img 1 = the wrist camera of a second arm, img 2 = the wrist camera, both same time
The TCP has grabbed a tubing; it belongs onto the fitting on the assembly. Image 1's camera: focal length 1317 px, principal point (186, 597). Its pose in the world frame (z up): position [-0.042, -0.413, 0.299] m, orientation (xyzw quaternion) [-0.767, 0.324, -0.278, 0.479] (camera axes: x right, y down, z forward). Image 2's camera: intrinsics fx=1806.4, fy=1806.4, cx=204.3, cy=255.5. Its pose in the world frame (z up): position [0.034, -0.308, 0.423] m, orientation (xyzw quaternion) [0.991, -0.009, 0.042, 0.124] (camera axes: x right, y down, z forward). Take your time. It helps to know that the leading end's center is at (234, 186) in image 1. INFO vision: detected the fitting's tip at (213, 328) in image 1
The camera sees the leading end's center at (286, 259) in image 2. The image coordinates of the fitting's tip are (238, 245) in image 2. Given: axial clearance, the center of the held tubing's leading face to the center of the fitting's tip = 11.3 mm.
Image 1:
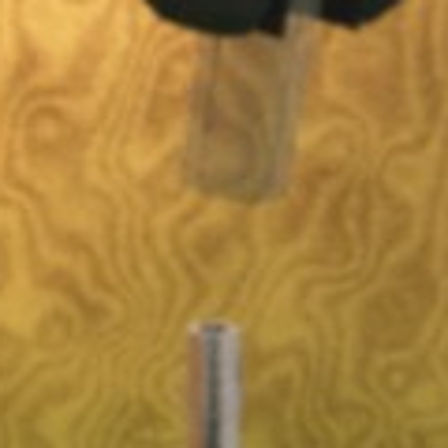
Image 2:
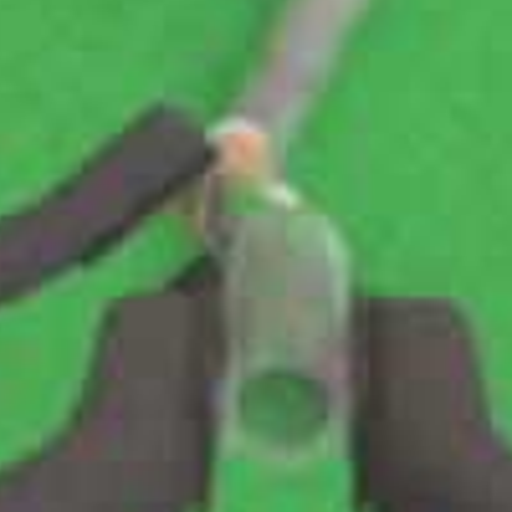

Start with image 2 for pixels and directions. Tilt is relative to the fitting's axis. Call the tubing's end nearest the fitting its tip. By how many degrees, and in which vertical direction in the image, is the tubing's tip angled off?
12° up
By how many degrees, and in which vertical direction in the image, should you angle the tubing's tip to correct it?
12° down
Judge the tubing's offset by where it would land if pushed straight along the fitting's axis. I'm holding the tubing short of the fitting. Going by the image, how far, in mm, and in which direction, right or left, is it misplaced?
3.7 mm, right
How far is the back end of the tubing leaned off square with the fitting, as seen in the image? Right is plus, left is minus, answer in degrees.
-2°
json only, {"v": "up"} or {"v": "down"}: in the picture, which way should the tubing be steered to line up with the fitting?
{"v": "down"}
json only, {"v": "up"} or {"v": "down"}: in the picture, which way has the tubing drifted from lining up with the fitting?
{"v": "up"}
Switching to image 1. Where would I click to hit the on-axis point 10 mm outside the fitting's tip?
(214, 208)
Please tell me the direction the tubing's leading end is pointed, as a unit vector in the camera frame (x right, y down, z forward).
[-0.13, 0.82, 0.55]
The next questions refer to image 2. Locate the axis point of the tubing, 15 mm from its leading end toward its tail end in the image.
(285, 341)
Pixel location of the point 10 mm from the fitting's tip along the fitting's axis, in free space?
(238, 267)
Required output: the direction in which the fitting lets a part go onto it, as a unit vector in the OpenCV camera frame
[0.01, -0.18, 0.98]
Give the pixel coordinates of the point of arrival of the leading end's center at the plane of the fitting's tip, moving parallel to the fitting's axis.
(282, 235)
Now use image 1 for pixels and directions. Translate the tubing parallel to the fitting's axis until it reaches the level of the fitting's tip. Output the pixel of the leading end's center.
(232, 319)
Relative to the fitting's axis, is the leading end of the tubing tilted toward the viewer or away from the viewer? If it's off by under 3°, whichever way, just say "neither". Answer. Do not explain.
away
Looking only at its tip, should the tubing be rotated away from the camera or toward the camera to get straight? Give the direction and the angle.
Toward the camera, 9°
